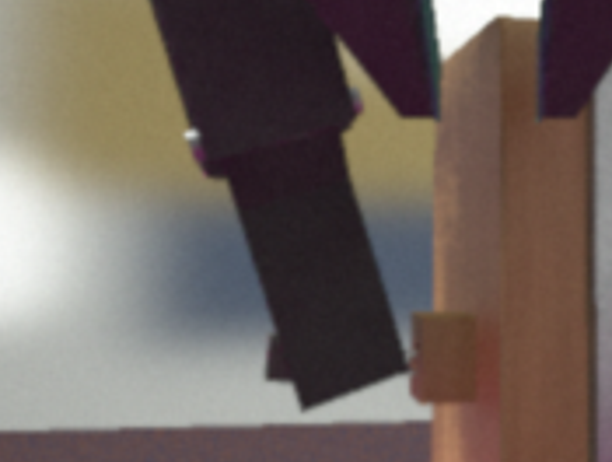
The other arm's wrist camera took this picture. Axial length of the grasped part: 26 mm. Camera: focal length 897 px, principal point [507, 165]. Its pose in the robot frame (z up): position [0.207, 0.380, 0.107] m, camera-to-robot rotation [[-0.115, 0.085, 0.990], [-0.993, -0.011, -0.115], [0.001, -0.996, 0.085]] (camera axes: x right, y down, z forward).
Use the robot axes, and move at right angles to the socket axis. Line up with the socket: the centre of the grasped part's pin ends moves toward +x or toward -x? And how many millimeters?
Can't tell exactly from this view: somewhere between 6 mm -x and 7 mm +x. A closer look or another angle would help.

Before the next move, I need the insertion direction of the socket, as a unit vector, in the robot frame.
[0.17, -0.98, 0.00]

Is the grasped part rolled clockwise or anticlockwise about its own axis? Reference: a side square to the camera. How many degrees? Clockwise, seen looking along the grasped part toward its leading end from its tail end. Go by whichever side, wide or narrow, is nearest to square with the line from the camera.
Unclear from this view: probably between 50.0° clockwise and 13.0° anticlockwise. I'd look again from closer, or from another side.

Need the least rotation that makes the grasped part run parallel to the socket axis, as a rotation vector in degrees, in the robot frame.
[-5, -1, 0]

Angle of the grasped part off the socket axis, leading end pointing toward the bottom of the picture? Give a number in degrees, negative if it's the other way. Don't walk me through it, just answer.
4.5

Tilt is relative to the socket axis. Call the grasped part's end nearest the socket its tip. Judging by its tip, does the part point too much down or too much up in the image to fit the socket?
down

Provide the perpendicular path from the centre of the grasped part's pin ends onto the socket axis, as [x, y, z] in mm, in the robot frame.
[0.0, 0.0, 1.0]

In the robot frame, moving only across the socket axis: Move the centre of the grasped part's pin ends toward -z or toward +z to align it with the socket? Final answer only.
+z

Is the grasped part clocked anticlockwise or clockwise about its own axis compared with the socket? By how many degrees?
Can't tell exactly from this view: probably between 12.0° clockwise and 51.0° anticlockwise. I'd look again from closer, or from another side.
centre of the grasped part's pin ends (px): [414, 362]
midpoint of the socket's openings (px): [415, 357]
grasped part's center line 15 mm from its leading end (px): [330, 359]
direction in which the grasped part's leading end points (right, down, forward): [0.95, 0.11, 0.28]

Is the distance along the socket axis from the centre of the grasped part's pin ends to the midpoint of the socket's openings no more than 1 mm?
yes
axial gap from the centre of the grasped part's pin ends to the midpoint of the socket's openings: 0 mm
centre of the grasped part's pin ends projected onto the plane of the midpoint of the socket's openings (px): [415, 362]
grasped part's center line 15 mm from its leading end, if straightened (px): [330, 366]
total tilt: 4.6°
